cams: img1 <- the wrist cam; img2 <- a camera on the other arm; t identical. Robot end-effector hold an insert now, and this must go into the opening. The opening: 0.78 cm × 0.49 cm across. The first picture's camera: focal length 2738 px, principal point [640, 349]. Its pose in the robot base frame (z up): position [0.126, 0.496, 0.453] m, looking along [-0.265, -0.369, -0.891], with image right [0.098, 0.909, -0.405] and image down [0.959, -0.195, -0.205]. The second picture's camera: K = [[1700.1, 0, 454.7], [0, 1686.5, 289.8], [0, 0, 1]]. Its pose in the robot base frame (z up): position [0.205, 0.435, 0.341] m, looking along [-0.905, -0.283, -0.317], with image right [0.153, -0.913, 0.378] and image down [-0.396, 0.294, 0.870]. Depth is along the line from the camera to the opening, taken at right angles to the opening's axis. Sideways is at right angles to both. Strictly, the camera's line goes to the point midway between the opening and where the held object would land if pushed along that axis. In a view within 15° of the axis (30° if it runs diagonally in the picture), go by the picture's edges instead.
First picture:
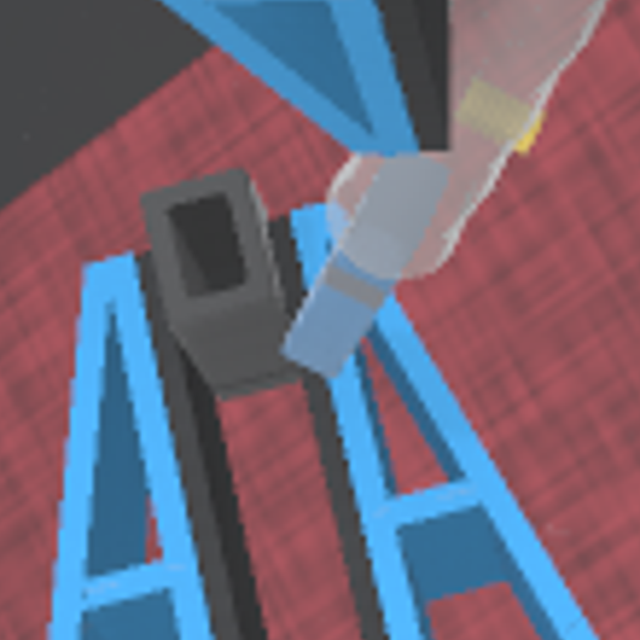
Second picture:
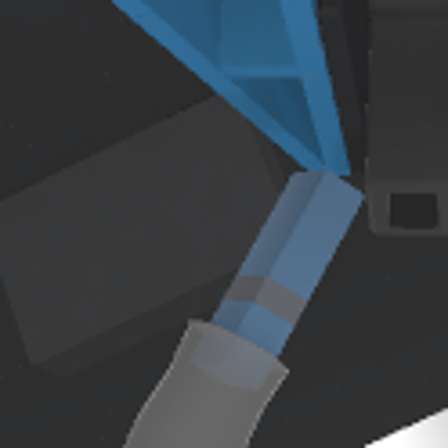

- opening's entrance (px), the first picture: [207, 245]
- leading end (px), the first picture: [324, 331]
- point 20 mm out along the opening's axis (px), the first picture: [158, 158]
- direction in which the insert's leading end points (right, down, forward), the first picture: [-0.38, 0.47, 0.80]
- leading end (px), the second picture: [329, 183]
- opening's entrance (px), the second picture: [412, 211]
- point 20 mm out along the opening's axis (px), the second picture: [408, 405]
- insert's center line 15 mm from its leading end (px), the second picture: [251, 325]
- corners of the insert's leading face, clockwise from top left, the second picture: [292, 172], [326, 168], [366, 195], [331, 198]
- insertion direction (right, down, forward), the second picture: [0.01, -0.92, 0.40]
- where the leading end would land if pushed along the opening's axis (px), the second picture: [330, 164]
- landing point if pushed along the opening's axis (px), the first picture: [327, 338]
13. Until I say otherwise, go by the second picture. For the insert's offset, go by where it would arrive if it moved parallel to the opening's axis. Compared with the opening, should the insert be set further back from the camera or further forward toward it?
Further back
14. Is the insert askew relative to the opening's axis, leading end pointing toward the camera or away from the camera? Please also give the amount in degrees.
toward, 10°
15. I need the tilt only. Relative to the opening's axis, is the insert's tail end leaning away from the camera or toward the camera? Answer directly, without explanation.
away
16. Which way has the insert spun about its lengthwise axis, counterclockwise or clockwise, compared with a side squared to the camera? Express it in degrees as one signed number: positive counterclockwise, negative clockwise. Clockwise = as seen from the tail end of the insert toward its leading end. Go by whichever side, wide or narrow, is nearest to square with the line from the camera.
-21
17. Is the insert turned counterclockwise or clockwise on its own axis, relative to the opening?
clockwise
